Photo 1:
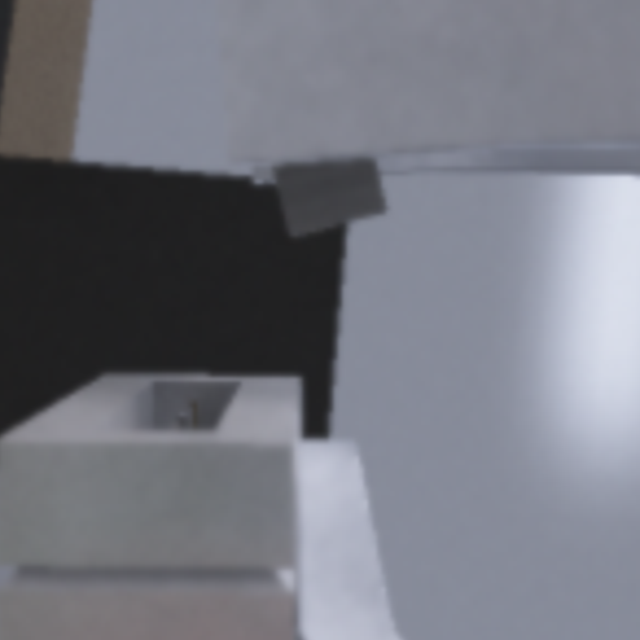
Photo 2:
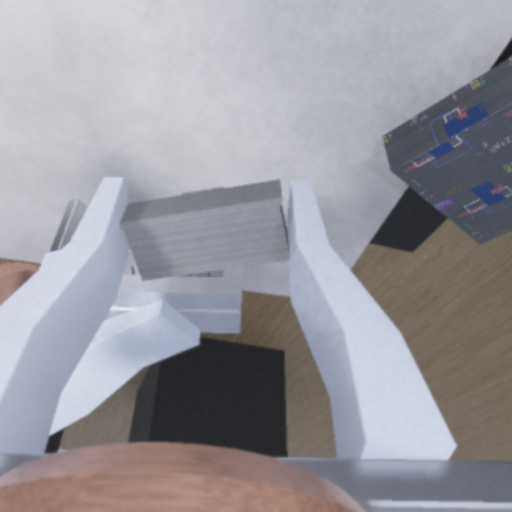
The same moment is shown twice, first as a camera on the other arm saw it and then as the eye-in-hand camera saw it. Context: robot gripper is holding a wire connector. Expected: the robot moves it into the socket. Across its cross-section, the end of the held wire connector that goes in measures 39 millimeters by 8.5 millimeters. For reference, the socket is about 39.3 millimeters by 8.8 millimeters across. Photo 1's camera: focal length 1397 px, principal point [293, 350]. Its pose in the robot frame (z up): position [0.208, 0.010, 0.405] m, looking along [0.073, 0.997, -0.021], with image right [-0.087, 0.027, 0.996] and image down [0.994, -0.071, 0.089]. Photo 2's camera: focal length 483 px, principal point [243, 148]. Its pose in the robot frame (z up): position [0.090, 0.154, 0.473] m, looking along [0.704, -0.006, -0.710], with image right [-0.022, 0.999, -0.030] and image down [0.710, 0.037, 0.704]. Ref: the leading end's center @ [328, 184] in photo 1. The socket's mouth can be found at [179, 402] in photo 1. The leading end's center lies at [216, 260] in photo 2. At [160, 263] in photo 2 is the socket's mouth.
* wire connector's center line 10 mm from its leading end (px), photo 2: [208, 229]
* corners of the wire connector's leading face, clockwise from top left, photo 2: [149, 260], [288, 240], [290, 260], [142, 281]
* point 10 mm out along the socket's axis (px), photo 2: [157, 243]
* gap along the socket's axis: 19.5 mm
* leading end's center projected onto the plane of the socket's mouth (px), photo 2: [217, 302]
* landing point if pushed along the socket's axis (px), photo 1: [327, 383]

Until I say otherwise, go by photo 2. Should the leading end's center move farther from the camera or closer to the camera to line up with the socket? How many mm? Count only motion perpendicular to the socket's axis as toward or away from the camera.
15.8 mm farther

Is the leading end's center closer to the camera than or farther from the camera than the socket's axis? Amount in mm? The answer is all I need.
15.8 mm closer

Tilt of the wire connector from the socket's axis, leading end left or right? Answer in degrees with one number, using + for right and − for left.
+10

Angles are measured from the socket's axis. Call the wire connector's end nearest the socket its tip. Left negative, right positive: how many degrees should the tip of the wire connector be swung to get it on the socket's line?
-10°

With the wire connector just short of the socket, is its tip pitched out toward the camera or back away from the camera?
Out toward the camera

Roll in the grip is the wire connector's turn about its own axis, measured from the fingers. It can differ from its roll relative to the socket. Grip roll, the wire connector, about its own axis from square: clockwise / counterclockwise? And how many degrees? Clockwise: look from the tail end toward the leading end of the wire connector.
1° clockwise

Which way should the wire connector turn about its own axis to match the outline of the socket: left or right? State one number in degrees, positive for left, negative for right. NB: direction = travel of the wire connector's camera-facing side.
0

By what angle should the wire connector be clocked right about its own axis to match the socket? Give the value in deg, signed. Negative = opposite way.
0
